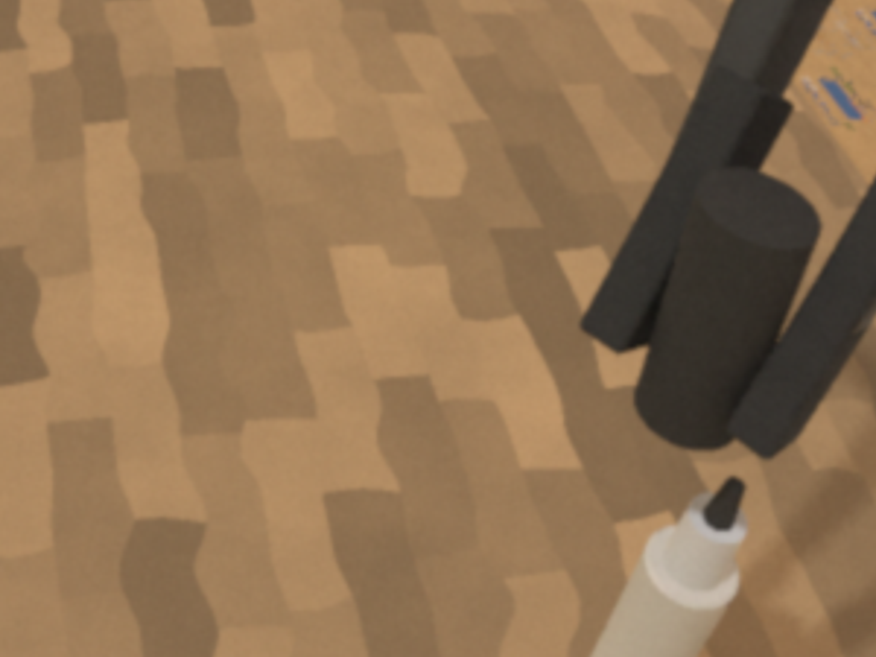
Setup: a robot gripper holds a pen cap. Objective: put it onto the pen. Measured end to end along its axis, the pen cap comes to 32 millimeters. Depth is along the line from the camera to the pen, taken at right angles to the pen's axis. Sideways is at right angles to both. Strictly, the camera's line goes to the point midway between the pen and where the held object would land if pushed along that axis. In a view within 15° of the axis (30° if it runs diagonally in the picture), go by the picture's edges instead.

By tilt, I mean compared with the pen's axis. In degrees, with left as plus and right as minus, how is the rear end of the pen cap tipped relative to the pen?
+2.1°
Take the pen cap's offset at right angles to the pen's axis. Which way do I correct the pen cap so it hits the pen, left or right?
right
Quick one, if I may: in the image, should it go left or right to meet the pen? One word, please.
right
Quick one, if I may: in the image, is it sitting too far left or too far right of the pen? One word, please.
left
